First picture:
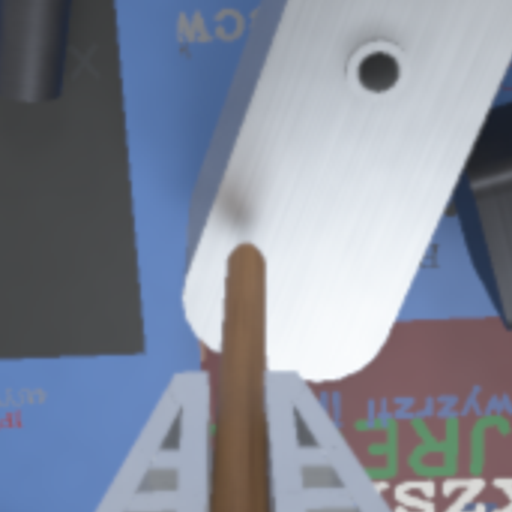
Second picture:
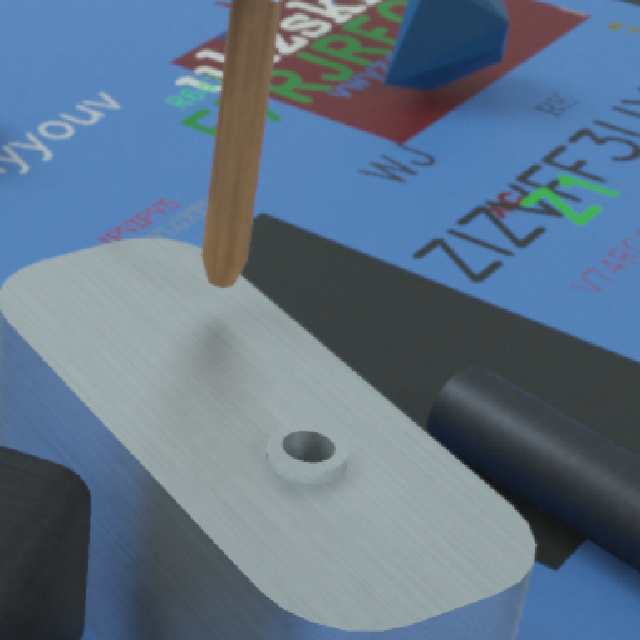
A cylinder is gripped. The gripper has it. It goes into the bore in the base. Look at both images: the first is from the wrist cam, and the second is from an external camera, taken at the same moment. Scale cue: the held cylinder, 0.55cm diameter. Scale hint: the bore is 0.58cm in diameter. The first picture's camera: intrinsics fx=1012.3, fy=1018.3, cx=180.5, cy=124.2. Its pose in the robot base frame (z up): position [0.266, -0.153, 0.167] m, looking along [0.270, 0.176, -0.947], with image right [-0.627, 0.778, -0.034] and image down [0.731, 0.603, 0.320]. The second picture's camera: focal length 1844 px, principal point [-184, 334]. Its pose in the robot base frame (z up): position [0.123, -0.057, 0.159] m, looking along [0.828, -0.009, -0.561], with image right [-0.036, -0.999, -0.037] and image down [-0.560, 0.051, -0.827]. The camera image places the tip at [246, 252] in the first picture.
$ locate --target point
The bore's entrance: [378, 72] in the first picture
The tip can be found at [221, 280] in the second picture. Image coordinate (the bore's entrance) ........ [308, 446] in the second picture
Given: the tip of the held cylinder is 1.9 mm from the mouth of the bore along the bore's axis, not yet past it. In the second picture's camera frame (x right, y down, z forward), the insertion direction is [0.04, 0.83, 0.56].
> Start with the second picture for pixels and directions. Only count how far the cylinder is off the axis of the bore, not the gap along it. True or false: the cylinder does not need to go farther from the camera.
True
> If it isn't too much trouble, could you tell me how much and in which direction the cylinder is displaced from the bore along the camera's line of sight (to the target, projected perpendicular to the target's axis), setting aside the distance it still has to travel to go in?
29.1 mm away from the camera
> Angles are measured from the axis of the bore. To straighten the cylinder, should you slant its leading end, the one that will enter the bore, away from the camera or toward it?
away
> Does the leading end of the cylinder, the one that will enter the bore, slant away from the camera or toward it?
toward
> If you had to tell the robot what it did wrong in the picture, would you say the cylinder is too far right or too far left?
I'd say it's too far left.
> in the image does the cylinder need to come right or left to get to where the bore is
right
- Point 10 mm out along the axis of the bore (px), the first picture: [390, 93]
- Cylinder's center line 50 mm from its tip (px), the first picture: [239, 485]
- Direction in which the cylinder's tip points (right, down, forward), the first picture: [0.07, -0.32, 0.94]
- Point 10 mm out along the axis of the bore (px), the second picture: [319, 372]
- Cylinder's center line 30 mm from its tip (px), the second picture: [249, 54]
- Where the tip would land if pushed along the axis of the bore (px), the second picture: [220, 293]
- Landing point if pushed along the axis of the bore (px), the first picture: [246, 247]
